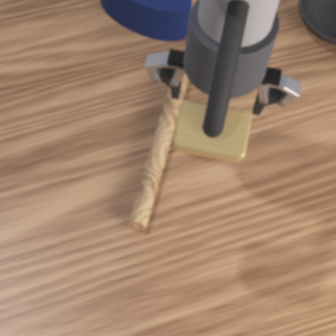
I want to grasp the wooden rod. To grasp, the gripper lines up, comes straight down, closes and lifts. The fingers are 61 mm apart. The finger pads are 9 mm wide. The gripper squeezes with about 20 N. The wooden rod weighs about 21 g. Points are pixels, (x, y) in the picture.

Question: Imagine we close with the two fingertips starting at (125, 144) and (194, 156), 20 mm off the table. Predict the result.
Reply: The fingers miss it, and close on air.
